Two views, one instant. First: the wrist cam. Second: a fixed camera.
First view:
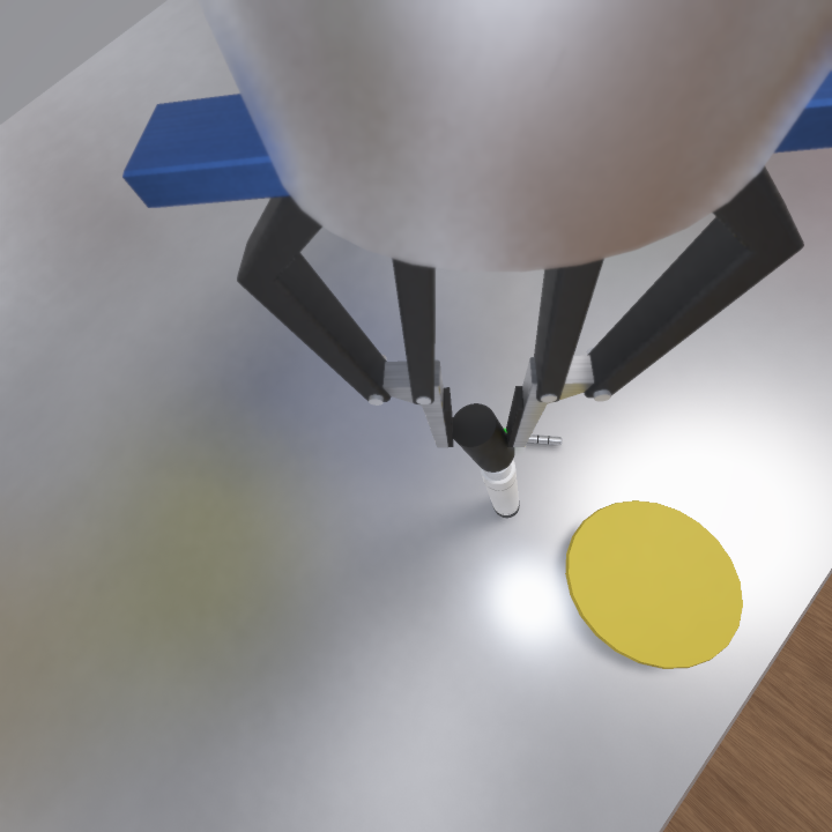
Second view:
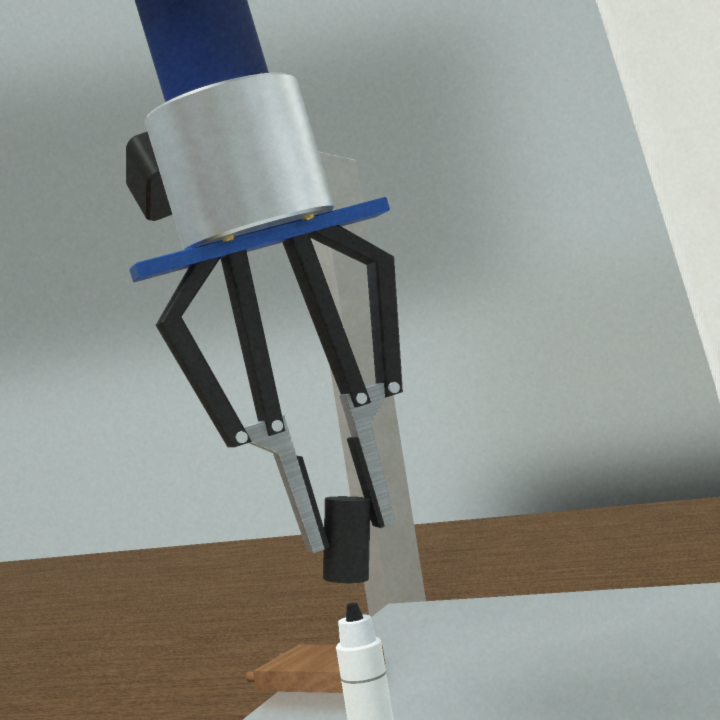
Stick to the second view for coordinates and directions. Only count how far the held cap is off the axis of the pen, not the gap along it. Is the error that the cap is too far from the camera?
Yes

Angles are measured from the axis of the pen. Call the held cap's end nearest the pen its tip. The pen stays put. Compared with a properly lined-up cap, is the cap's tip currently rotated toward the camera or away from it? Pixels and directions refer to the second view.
The tip is rotated 2° toward the camera.

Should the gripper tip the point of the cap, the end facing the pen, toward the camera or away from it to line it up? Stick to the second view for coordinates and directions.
Away from it

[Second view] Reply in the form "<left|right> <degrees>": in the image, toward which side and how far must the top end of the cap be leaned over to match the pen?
left 11

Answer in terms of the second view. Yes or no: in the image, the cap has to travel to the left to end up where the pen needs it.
No

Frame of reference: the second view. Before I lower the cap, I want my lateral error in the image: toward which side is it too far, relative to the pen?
The left.
